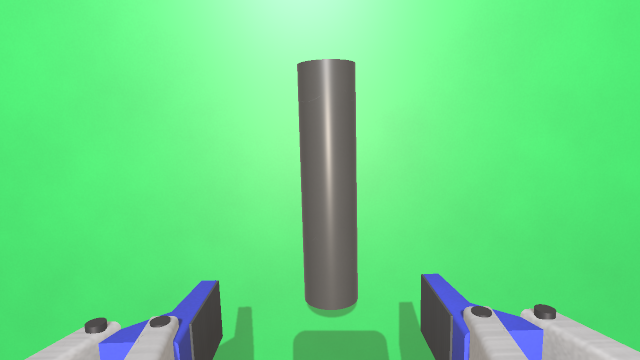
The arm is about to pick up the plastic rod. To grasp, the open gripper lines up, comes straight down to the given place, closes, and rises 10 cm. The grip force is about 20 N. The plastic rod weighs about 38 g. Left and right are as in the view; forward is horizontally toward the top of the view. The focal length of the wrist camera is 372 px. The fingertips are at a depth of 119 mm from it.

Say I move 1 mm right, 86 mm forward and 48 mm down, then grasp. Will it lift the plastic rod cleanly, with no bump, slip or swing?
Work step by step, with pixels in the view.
Open fingertips: [245, 56] and [399, 52]
Their height above the table: 7 mm
Way in: clear.
The fingers overlap it by 17 mm from their tips.
Width at the pads: 23 mm
Once gripped, the pads press on it head-on.
Weight: about 38 g
Center of mass: [328, 185], 49 mm horizontally from the middle of where it's gripped
The pads can hold that.
Answer: Yes.

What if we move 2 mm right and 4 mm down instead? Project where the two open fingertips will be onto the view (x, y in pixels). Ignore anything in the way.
[231, 302] and [424, 296]

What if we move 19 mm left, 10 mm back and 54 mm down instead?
[211, 272] and [347, 268]

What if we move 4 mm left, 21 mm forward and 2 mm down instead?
[207, 244] and [409, 238]

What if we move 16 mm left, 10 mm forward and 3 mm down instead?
[171, 275] and [369, 269]
